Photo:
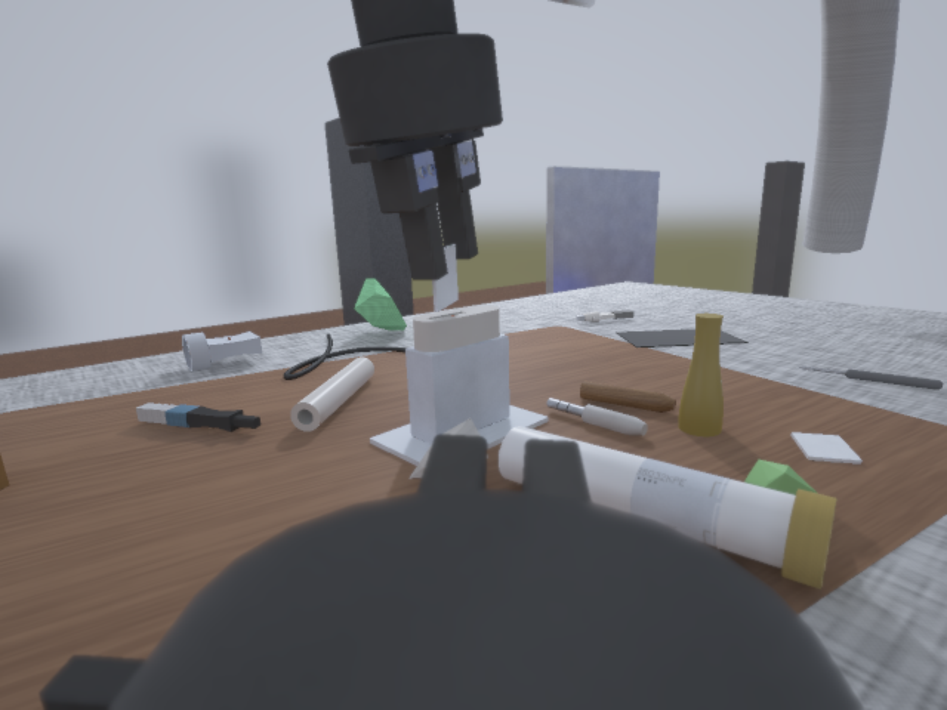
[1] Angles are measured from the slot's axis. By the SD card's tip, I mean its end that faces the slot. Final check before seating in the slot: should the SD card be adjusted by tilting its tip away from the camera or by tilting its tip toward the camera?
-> It should be adjusted by tilting its tip 8° toward the camera.
